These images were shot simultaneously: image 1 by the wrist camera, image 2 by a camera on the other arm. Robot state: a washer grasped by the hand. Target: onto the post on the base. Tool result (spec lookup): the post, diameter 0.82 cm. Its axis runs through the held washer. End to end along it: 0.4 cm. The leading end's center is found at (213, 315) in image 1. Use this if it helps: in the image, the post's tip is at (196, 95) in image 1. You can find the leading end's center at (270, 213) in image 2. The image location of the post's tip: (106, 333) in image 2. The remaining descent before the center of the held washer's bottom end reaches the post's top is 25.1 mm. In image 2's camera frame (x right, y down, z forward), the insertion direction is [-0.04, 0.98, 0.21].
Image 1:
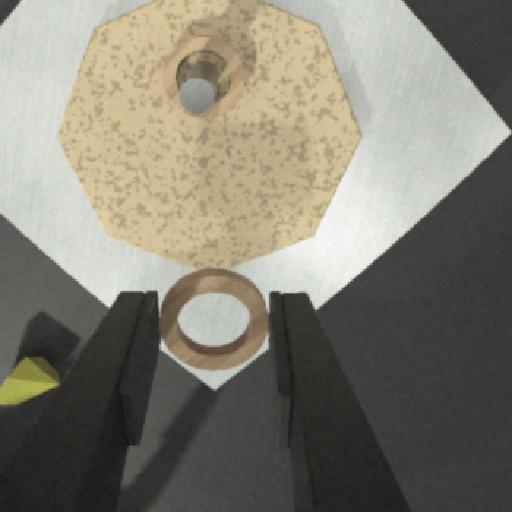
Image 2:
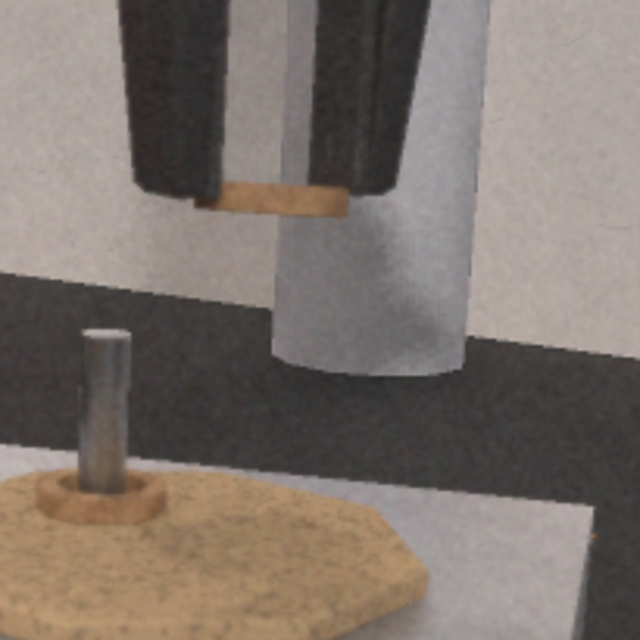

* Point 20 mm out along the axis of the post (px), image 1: (189, 114)
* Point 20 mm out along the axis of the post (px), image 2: (109, 215)
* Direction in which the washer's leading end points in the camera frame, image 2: [-0.06, 0.99, 0.12]
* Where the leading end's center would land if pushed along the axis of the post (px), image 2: (261, 380)
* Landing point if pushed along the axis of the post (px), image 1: (217, 262)
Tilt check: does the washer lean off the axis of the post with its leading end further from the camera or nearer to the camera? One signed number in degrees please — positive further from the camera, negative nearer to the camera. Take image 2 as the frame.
-6
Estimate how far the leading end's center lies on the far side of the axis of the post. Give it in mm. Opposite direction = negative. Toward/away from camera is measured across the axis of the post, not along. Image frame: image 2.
-34.5
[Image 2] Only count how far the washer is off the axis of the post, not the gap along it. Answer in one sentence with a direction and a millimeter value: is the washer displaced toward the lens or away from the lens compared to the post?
It is displaced 34.5 mm toward the lens.
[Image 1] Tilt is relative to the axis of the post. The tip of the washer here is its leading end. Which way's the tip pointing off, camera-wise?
Away from the camera.
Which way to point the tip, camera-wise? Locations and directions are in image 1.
Toward the camera.
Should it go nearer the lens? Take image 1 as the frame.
Yes
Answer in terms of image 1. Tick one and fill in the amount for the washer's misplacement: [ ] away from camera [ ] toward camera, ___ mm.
Away from camera, 41.1 mm
